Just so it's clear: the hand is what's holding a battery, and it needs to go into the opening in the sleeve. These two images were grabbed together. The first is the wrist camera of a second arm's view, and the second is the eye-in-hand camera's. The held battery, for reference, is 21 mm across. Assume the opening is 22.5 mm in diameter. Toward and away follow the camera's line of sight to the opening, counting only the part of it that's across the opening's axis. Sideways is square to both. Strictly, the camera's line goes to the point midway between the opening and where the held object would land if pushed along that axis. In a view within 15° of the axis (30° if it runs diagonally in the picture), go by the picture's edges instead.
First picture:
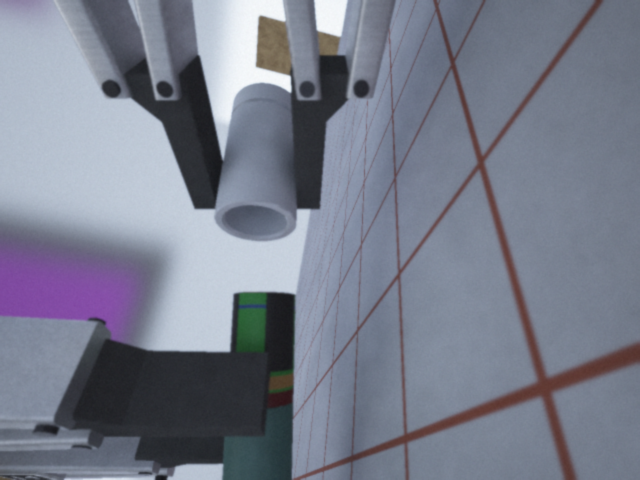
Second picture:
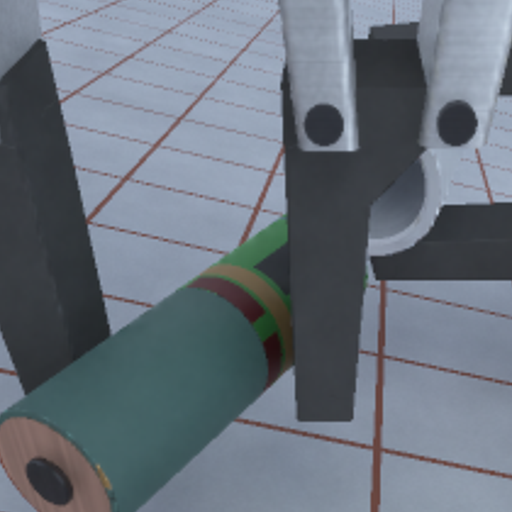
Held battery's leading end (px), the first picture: [264, 293]
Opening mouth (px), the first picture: [256, 223]
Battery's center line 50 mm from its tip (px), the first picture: [258, 457]
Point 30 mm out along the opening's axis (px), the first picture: [248, 303]
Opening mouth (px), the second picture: [370, 187]
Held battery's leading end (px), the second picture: [318, 263]
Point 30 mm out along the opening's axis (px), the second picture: [332, 254]
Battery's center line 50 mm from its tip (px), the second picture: [148, 401]
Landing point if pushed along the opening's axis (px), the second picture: [351, 207]
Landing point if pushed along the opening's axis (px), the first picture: [269, 228]
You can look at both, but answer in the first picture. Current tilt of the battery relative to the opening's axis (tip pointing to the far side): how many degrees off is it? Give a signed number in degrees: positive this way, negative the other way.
-14
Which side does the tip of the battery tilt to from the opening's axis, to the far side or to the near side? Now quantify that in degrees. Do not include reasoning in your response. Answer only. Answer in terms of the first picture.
Near side, 14 degrees
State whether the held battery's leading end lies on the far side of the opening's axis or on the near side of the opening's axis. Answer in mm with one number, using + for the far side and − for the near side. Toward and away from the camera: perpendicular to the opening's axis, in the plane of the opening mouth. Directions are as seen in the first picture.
3.0
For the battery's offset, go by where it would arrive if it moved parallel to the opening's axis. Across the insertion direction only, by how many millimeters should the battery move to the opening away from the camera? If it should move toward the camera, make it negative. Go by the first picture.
-3.0 mm
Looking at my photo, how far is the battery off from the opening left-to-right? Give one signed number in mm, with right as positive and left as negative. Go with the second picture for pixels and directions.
-1.3 mm
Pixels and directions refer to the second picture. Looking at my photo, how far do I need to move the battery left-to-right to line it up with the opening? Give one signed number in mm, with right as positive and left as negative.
+1.3 mm
